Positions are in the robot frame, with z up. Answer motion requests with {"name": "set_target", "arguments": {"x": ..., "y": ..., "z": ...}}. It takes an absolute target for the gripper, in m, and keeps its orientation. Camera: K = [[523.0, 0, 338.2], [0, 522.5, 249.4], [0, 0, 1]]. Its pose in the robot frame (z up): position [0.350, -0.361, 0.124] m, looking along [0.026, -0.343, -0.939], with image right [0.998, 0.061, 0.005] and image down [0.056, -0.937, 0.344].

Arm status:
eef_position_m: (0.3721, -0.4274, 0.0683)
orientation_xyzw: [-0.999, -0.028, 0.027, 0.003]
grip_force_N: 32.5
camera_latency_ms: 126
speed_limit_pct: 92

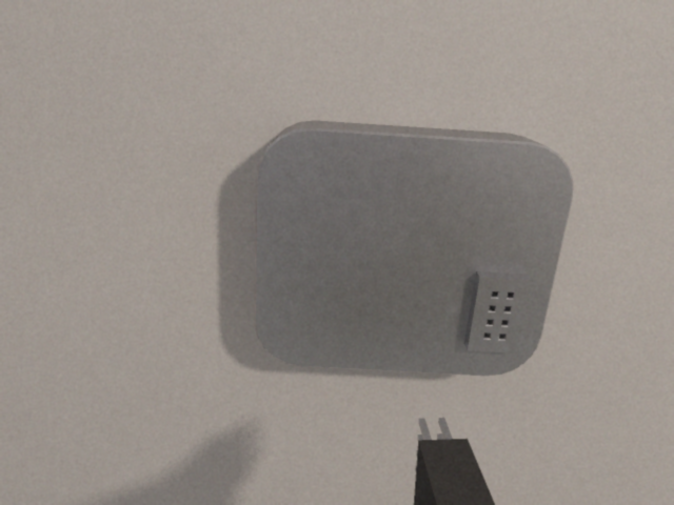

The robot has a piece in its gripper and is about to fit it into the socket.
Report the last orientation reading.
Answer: [-0.999, -0.028, 0.027, 0.003]

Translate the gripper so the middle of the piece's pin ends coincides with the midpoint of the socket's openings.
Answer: {"name": "set_target", "arguments": {"x": 0.3918, "y": -0.4164, "z": 0.0378}}

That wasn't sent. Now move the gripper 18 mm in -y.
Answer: {"name": "set_target", "arguments": {"x": 0.3721, "y": -0.4454, "z": 0.0683}}
